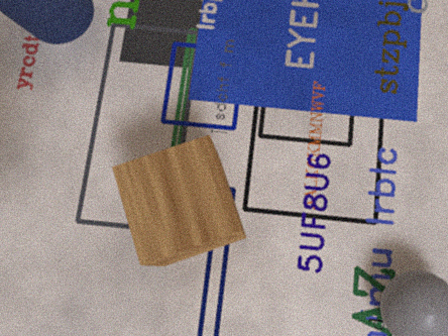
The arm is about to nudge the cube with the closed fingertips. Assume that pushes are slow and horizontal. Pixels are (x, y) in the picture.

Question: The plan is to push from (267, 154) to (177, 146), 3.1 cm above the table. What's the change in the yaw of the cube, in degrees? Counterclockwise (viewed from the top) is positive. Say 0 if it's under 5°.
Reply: 36
